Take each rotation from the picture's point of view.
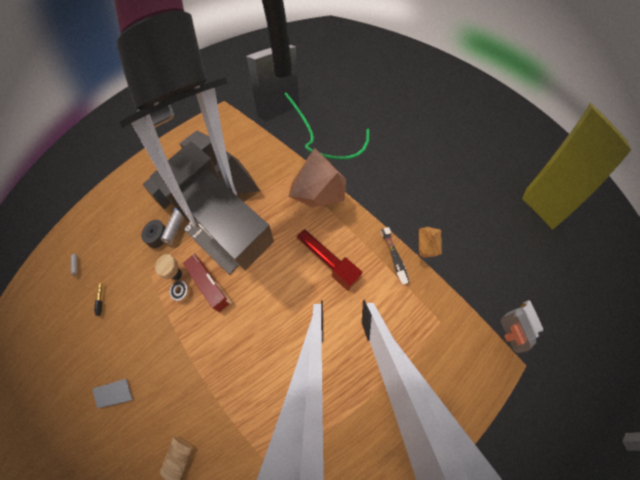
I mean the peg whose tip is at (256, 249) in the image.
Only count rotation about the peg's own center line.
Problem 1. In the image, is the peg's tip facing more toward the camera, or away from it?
Toward
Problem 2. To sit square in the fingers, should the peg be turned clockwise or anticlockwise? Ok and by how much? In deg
13° clockwise
